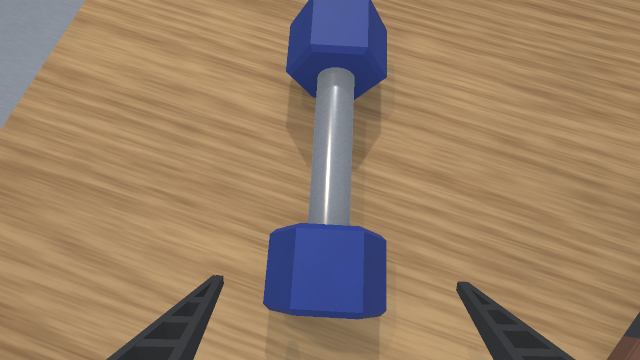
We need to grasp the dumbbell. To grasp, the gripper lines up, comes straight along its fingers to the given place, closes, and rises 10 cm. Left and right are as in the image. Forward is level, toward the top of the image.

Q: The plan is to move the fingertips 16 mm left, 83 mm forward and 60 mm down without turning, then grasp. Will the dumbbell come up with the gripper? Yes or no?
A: Yes
